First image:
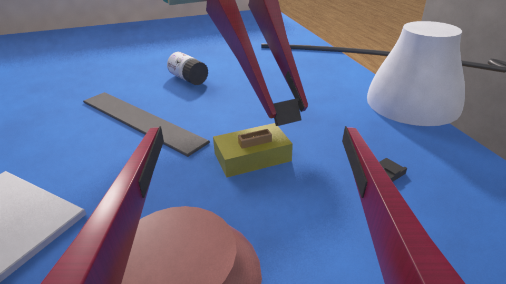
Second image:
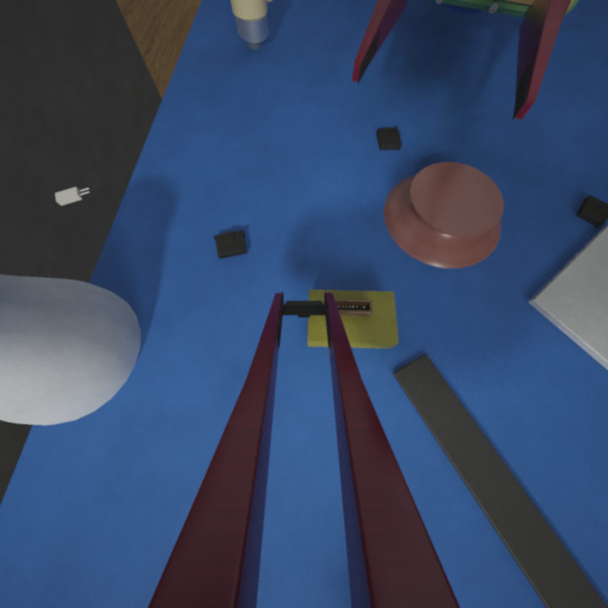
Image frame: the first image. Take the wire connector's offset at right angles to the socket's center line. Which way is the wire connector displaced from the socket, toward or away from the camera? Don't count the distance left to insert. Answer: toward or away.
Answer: away
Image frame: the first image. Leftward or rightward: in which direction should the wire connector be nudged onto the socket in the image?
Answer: Leftward
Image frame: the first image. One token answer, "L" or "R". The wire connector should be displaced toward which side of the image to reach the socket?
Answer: L
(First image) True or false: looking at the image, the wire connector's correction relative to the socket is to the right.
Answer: False
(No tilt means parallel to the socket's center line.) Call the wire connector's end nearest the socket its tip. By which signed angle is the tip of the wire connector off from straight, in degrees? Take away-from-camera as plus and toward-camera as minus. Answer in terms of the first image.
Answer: -27°
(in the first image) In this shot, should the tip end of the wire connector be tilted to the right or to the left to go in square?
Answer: It should be tilted to the left.
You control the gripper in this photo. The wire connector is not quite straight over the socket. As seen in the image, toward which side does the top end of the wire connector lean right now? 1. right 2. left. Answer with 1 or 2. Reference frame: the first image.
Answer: 2
